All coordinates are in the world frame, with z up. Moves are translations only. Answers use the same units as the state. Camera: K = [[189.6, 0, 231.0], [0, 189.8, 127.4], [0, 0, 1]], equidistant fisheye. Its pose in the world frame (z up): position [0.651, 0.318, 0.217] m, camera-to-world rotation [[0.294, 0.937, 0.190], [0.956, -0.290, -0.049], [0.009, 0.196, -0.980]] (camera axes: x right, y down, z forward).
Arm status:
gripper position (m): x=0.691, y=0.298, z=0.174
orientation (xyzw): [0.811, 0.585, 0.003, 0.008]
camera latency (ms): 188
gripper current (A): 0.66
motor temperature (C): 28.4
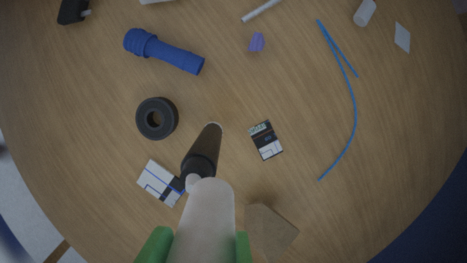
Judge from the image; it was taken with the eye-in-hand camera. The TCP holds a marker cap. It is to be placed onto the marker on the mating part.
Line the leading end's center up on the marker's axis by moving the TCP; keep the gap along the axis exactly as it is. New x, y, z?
x=0.685, y=0.290, z=0.174

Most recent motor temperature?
28.4 C
